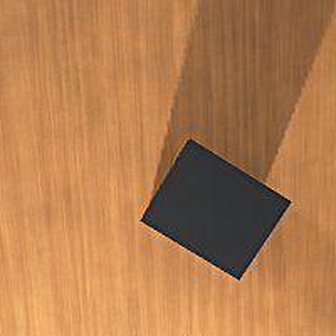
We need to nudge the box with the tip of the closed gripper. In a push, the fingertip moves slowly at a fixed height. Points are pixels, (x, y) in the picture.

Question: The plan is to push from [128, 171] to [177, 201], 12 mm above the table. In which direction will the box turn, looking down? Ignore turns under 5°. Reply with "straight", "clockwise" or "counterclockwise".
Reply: counterclockwise
